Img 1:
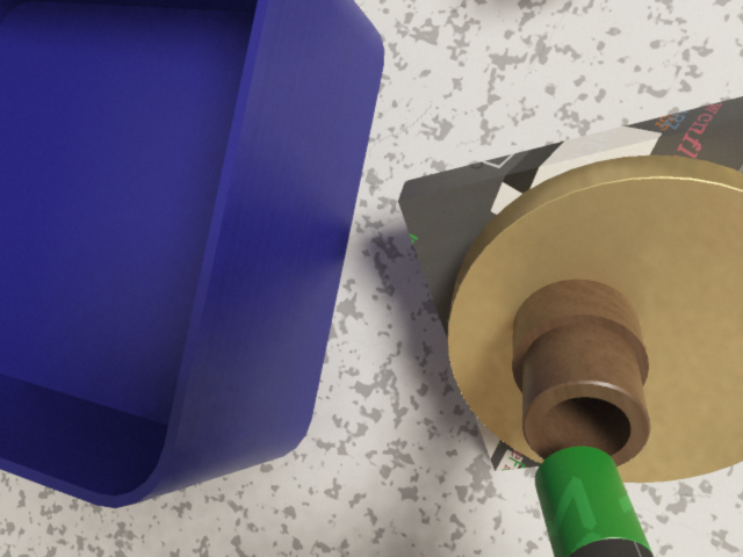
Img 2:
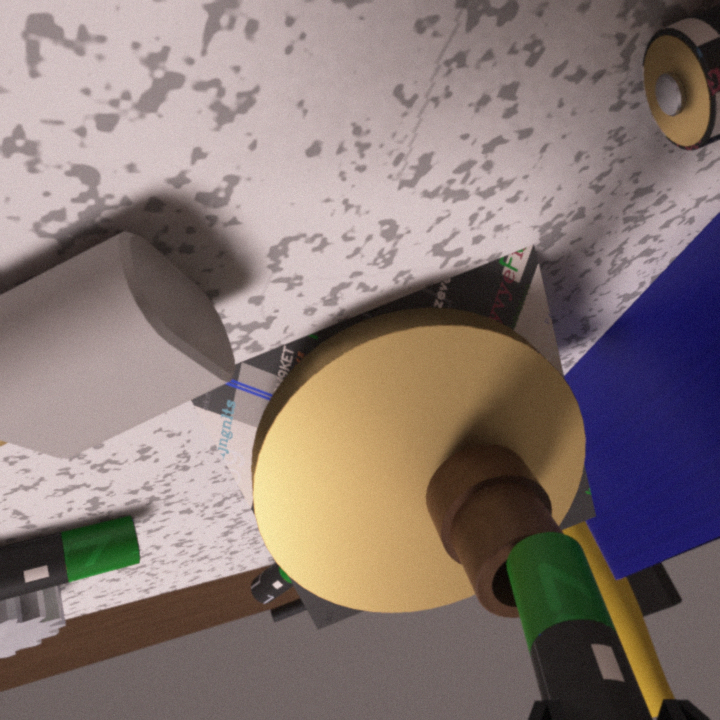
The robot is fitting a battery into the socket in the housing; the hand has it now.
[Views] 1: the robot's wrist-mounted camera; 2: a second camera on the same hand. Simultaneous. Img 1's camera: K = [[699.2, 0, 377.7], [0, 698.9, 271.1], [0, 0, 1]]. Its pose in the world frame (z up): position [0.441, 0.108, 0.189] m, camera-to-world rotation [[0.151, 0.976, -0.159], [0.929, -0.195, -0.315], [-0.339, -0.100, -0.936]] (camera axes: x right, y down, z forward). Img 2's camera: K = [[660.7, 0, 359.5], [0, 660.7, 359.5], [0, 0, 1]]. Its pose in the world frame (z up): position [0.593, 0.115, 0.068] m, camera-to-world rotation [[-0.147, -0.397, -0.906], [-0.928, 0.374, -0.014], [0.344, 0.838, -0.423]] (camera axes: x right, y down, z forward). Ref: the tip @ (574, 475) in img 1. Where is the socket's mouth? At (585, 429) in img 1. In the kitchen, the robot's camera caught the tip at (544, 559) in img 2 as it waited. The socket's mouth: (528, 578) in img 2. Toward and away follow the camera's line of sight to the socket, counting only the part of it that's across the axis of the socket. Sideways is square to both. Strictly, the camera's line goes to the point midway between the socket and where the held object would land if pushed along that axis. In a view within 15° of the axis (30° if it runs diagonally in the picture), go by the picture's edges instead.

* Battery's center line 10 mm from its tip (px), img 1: (590, 521)
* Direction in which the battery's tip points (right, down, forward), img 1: [0.00, -0.48, 0.88]
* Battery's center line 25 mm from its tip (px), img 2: (585, 681)
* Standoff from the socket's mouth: 4 mm
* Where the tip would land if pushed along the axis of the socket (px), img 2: (536, 546)
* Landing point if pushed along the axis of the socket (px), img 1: (573, 460)
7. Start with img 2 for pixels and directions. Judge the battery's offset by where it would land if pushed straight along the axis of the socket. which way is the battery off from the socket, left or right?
right
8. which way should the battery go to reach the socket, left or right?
left
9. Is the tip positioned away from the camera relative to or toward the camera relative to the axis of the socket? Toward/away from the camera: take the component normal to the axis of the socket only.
Toward
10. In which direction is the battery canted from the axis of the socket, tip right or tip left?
Right
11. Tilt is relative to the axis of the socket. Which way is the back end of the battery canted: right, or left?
It's canted left.
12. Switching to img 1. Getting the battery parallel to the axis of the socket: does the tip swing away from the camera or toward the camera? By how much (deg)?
Toward, 1°
